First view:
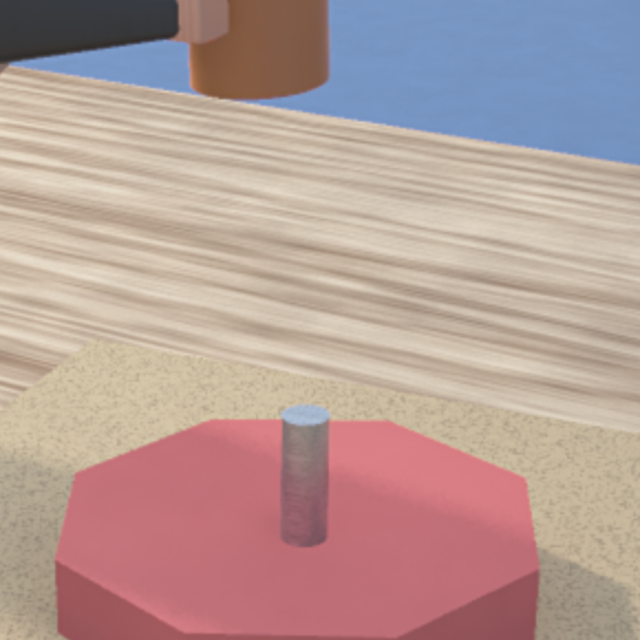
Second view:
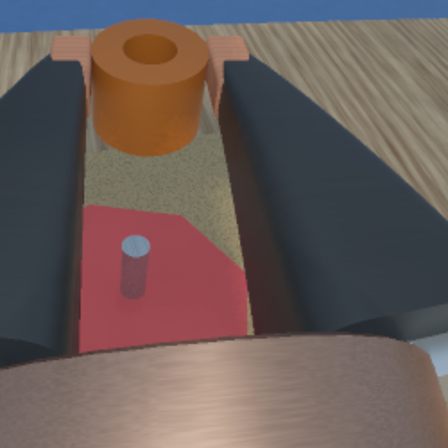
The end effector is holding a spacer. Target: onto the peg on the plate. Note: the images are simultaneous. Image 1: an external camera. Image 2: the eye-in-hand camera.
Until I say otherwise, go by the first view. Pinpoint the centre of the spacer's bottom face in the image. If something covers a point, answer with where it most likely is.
(259, 81)
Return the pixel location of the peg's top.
(305, 414)
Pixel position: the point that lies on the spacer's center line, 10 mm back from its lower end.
(258, 25)
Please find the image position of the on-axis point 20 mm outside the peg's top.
(307, 316)
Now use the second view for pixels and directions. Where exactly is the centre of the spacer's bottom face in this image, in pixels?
(146, 119)
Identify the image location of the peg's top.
(135, 245)
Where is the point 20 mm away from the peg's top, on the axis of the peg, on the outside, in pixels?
(138, 205)
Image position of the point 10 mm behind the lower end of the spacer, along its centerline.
(148, 85)
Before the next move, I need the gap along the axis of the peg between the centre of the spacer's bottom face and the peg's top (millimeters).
62
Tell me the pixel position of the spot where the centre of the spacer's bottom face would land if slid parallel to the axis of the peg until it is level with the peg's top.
(135, 274)
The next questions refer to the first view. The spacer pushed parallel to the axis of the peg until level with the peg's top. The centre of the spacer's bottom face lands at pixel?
(258, 399)
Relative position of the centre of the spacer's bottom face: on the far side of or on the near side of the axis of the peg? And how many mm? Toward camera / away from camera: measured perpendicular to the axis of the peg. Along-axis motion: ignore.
7 mm to the far side
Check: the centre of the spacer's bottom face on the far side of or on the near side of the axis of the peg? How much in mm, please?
7 mm to the far side
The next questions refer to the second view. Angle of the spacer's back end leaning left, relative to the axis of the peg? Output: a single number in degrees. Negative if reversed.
0
